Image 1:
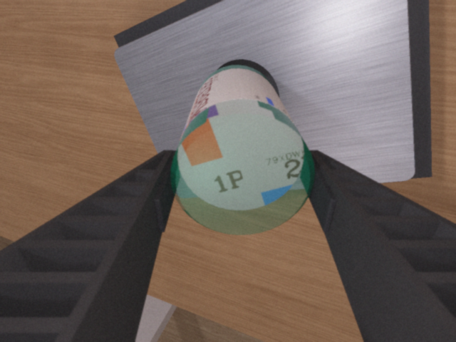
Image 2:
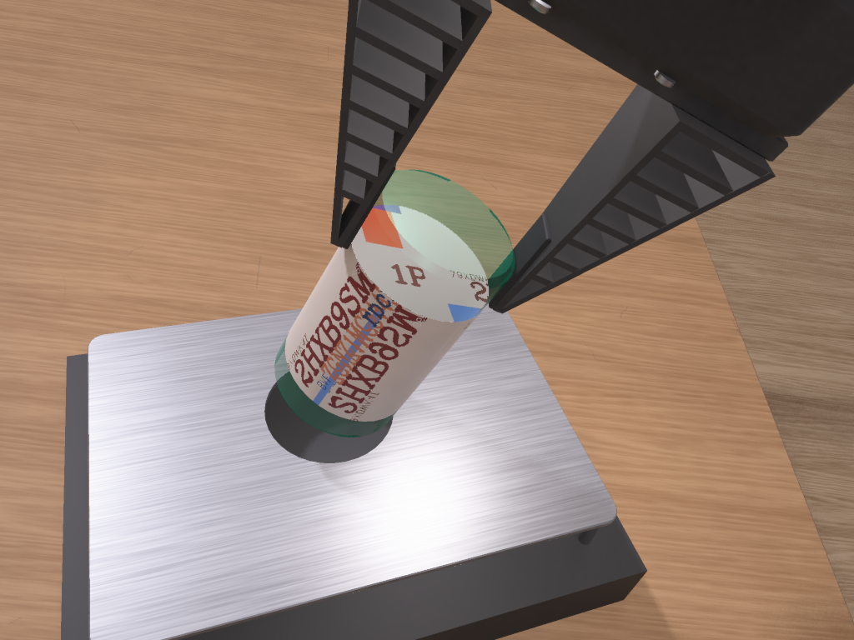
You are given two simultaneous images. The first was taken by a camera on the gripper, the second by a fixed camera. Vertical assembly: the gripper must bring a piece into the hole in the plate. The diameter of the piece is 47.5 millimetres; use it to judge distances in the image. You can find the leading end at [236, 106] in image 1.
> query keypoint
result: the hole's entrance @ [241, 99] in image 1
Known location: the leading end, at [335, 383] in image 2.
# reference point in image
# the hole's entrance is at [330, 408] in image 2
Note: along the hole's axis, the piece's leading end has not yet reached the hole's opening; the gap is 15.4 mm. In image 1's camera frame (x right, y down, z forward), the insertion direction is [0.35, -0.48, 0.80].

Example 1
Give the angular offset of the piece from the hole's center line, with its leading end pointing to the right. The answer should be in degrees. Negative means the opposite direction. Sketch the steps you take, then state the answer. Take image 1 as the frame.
Leading end at [236, 106]
50 mm back along its center line: [238, 142]
If it were straight, that would be at [198, 139]
The difference has a component of 37.8 px to the right
At about 2.13 px/mm, that's 37.8 / 2.13 = 17.7 mm
Its rear end leans asin(17.7 / 50) = 21° that way, so its leading end points to the left
So: -21
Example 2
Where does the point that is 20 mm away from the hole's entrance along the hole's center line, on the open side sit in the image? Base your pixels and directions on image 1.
[231, 108]
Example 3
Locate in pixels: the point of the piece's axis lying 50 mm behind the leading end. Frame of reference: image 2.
[397, 296]
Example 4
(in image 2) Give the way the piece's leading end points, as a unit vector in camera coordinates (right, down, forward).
[-0.48, 0.62, 0.63]
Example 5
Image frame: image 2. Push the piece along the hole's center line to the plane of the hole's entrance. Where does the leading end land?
[333, 408]
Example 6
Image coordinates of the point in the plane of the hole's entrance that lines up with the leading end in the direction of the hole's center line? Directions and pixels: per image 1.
[243, 99]
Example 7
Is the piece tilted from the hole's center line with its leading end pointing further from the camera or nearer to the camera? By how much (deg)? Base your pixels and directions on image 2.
further, 1 degree
